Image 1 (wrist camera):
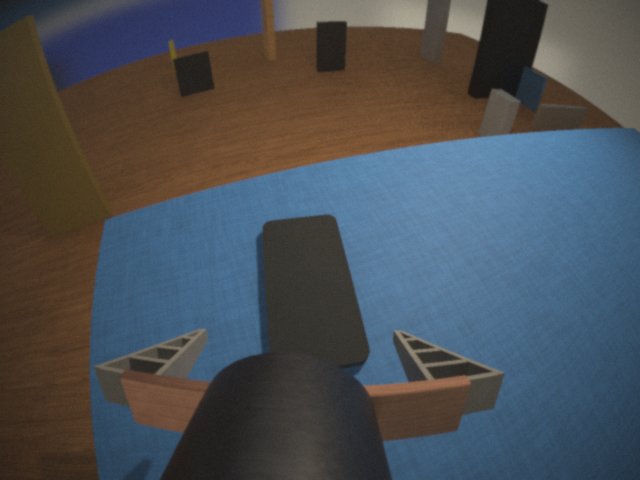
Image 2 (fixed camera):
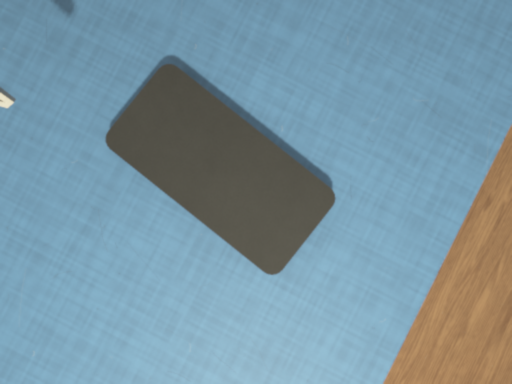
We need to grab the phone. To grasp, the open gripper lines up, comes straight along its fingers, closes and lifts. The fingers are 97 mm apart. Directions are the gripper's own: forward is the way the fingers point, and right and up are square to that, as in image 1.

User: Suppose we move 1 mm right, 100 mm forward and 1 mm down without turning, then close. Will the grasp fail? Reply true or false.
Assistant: false

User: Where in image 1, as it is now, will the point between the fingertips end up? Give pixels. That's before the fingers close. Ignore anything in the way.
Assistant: (307, 282)

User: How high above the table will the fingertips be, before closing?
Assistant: 8 mm
